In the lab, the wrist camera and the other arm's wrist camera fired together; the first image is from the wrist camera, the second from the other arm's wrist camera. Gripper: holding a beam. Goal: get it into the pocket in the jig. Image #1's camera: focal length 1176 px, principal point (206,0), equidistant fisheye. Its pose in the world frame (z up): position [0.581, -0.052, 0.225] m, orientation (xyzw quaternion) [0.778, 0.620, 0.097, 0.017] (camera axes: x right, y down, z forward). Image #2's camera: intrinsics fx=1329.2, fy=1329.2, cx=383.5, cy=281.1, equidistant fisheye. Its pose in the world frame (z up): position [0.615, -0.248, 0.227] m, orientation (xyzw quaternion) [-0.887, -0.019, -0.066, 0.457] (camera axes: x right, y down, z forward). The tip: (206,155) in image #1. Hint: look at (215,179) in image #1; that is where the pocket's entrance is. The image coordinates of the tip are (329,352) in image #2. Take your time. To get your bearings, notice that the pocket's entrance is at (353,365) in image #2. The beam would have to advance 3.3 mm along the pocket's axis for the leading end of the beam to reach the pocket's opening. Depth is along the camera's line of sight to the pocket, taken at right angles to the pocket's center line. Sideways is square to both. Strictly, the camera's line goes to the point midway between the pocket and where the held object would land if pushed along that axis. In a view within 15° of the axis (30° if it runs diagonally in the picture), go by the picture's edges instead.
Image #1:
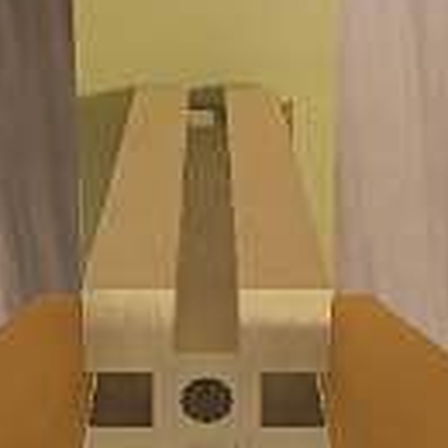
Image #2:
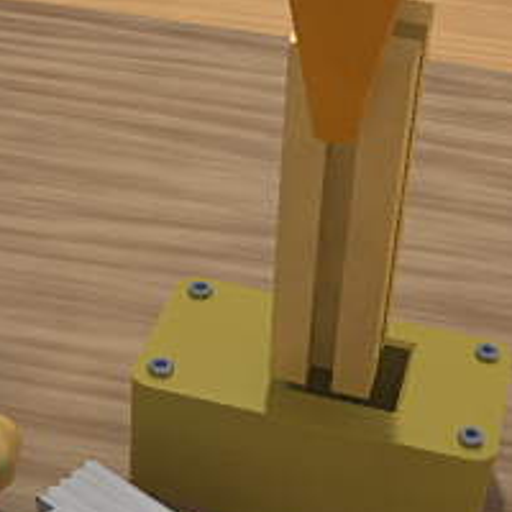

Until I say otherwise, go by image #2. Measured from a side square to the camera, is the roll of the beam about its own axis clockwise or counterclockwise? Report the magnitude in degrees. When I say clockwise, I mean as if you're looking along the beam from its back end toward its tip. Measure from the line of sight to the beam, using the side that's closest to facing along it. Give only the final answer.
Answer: 9° clockwise

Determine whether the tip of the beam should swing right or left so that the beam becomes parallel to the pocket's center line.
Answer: Left

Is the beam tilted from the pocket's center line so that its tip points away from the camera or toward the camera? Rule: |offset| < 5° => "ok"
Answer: Away

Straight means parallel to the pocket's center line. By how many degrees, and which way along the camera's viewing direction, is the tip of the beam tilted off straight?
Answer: 7° away from the camera

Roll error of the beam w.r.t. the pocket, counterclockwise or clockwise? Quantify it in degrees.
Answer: 1° clockwise

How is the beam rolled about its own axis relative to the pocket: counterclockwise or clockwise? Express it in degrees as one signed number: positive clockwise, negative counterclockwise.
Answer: 1

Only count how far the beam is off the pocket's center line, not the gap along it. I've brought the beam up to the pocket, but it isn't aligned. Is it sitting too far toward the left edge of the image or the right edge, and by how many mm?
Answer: The left edge, 5.0 mm

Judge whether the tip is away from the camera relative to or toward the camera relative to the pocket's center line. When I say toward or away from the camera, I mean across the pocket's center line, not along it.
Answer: Toward
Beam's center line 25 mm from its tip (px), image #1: (206,208)
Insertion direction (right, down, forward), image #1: [-0.13, -0.15, 0.98]
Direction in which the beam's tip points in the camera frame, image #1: [0.00, -0.14, 0.99]
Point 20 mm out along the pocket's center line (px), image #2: (365,285)
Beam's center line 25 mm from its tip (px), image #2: (339,259)
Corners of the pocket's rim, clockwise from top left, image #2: (313,324), (412,345), (395,409), (290,386)
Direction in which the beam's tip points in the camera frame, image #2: [-0.10, 0.73, 0.67]
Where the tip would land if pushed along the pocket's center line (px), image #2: (328,365)
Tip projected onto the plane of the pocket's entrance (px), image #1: (203,148)

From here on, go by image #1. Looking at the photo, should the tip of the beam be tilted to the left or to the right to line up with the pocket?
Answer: To the left.

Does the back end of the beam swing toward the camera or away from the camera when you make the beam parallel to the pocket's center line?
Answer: Away

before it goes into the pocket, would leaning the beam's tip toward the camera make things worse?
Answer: no
